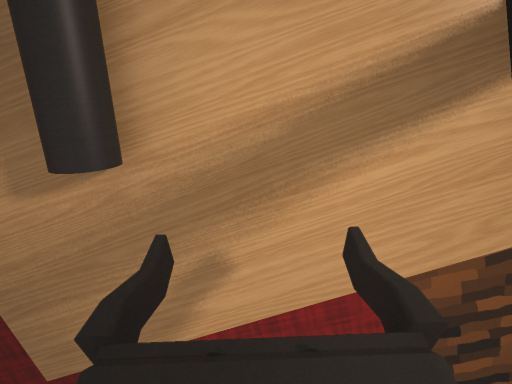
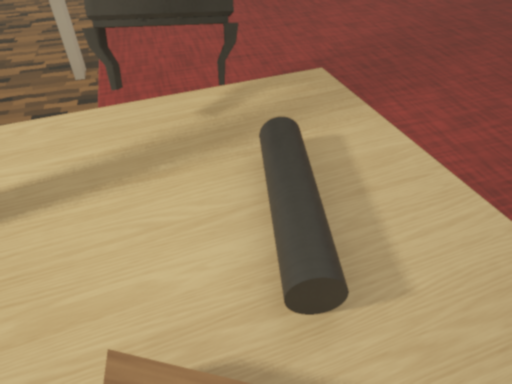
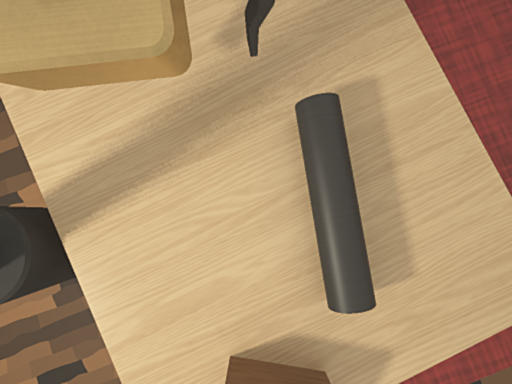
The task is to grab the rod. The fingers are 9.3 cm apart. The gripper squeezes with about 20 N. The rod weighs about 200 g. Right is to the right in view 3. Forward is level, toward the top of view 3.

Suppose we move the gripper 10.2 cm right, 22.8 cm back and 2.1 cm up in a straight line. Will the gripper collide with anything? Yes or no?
No
